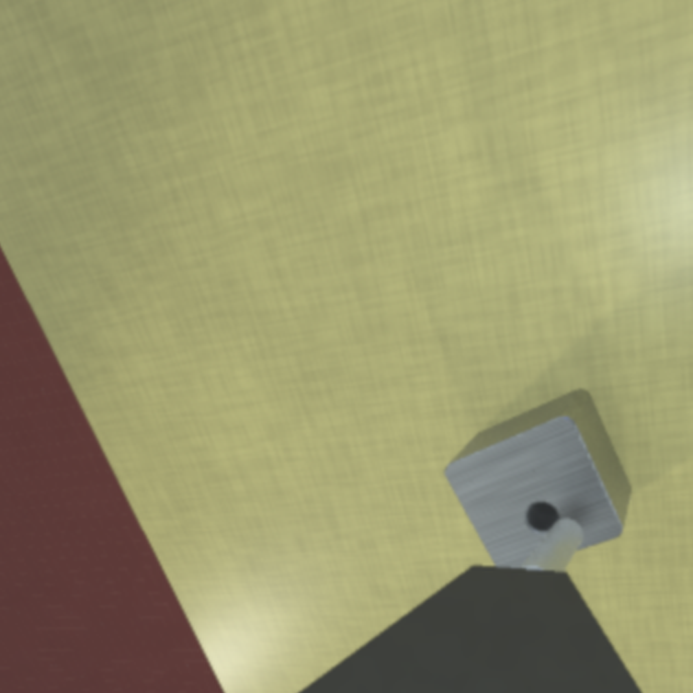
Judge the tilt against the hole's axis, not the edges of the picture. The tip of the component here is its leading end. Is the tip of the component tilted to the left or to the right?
The tip is tilted to the right.

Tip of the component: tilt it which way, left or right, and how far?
6° to the left

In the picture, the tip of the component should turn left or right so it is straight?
left

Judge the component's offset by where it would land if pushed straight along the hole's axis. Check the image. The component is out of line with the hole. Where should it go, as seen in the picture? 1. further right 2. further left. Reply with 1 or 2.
2

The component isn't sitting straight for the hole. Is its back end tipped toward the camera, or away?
Toward
